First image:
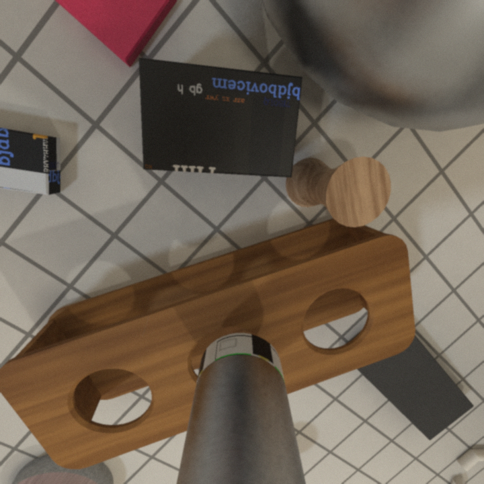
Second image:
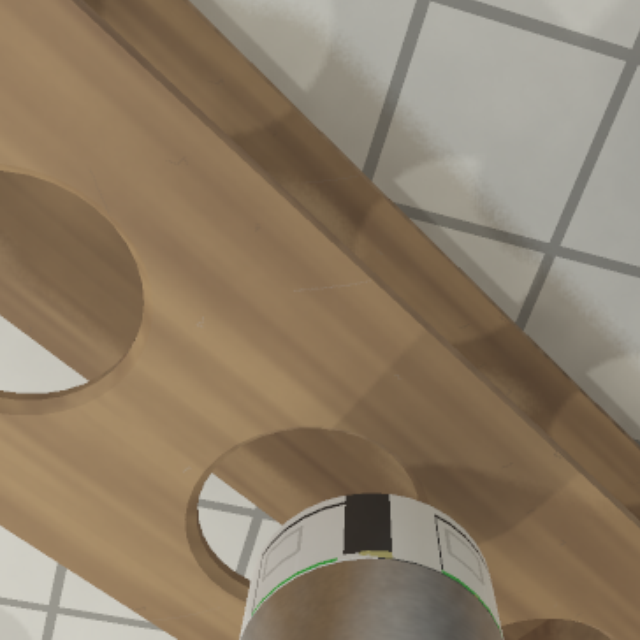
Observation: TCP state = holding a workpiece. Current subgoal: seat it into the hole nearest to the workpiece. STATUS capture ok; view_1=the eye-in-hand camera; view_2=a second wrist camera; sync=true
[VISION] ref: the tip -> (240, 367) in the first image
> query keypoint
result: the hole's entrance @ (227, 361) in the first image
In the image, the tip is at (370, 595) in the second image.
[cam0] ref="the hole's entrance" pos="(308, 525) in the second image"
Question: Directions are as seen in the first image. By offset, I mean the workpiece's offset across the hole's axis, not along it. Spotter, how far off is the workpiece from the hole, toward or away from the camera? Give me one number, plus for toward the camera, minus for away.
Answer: +5.6 mm
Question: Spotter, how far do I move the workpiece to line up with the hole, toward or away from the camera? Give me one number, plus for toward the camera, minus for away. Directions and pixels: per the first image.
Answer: -5.6 mm
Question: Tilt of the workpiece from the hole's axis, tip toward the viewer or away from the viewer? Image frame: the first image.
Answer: Away
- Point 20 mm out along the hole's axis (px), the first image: (234, 408)
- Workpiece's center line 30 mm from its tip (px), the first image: (241, 466)
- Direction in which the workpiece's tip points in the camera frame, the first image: [-0.01, -0.27, 0.96]
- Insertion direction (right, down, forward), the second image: [-0.06, -0.40, 0.92]
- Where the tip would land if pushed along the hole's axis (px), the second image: (366, 523)
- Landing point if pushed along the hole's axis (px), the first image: (236, 346)
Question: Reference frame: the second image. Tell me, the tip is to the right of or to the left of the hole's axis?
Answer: Right
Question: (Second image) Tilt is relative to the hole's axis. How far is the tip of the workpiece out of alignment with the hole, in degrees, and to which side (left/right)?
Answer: 2.7 degrees, right
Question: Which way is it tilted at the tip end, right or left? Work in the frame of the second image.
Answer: right
